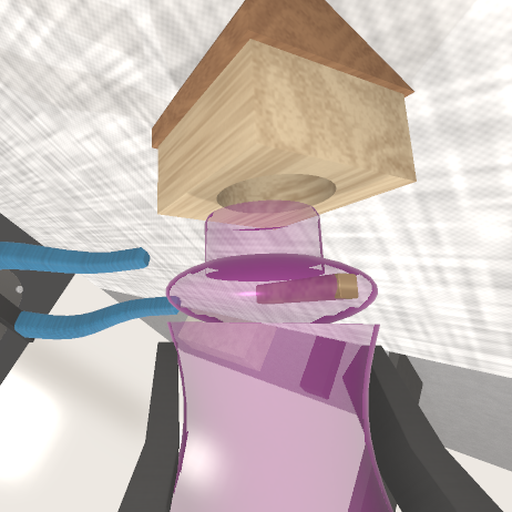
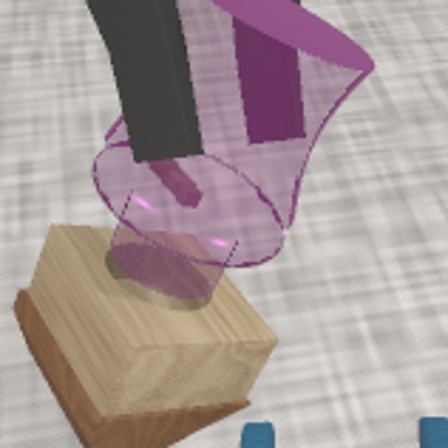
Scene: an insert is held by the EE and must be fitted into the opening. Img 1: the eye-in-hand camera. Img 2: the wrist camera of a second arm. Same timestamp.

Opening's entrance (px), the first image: (273, 196)
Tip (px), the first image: (259, 217)
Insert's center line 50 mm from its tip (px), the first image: (269, 408)
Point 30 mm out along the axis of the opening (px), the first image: (279, 305)
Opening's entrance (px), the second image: (160, 275)
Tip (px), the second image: (163, 265)
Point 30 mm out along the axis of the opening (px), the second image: (200, 185)
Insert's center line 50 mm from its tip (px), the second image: (236, 102)
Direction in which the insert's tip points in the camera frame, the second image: [-0.44, 0.76, 0.48]
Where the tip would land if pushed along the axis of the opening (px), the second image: (156, 281)
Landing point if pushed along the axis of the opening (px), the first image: (258, 198)
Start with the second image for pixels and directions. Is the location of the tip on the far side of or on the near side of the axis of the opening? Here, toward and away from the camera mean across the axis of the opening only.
Near side
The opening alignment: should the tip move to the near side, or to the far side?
Far side
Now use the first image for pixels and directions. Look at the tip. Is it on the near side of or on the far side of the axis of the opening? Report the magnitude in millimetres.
Far side, 0.4 mm
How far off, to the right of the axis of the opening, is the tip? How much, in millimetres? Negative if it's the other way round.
-4.0
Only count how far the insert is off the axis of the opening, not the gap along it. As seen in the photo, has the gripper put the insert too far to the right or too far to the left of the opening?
It has put it too far to the left.
